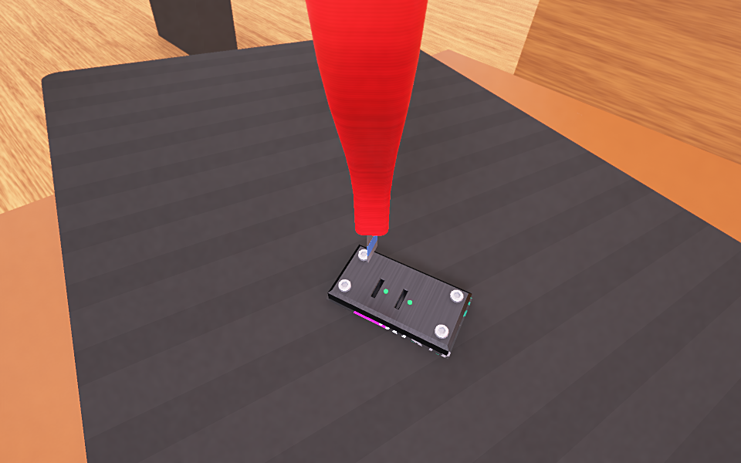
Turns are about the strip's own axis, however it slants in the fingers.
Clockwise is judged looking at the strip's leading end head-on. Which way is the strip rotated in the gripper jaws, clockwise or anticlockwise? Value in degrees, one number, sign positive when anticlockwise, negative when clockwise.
22.2

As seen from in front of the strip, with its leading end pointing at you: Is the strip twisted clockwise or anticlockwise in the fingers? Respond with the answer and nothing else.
Anticlockwise

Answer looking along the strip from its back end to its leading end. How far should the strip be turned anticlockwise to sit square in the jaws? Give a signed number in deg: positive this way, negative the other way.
22.2

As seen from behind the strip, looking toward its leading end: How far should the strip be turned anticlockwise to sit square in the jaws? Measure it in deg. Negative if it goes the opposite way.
22.2
